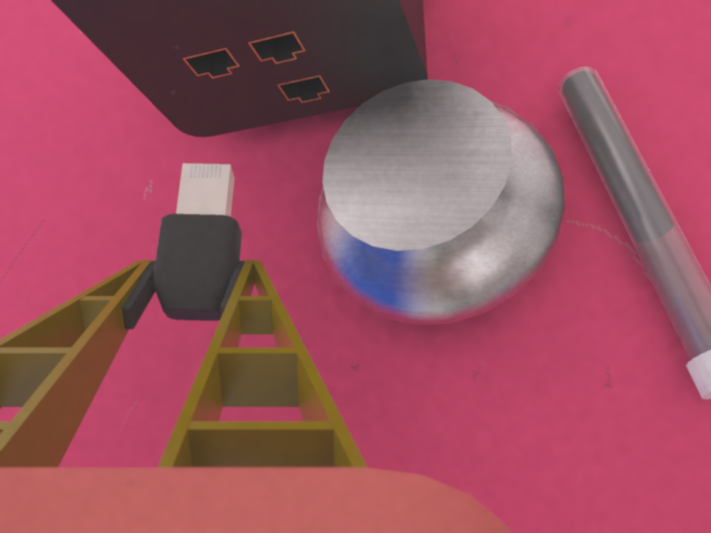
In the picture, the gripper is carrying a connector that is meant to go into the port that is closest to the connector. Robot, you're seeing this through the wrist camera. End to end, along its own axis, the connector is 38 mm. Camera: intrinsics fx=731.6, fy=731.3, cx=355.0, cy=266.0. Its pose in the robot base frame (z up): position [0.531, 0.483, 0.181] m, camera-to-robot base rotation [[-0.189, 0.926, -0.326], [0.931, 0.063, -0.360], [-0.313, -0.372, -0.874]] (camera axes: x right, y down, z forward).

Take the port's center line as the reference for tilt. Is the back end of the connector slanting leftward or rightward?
It slants leftward.
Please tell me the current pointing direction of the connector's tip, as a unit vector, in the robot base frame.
[-0.99, -0.17, 0.01]
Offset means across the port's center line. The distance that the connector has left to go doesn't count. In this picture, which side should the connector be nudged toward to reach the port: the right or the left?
It should be nudged toward the left.
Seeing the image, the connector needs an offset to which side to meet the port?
The left
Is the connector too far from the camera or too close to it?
Too close to the camera, by 1.2 mm.
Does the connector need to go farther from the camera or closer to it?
Farther from the camera, by 1.2 mm.
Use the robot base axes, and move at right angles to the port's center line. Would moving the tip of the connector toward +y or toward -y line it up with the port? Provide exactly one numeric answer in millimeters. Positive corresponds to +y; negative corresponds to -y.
-1.9
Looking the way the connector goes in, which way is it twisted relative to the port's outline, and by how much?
Clockwise, 18°
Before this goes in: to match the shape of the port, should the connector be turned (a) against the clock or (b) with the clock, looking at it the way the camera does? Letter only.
a
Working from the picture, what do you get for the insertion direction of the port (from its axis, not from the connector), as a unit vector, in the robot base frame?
[-0.98, -0.21, 0.00]
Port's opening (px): (211, 62)
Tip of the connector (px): (209, 170)
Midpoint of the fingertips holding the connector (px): (199, 270)
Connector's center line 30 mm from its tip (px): (196, 283)
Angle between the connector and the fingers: 44°
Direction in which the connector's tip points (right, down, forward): [0.03, -0.93, 0.38]
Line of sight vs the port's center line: 52°
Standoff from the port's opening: 33.6 mm
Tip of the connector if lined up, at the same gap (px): (202, 171)
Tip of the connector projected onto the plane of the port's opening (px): (217, 60)
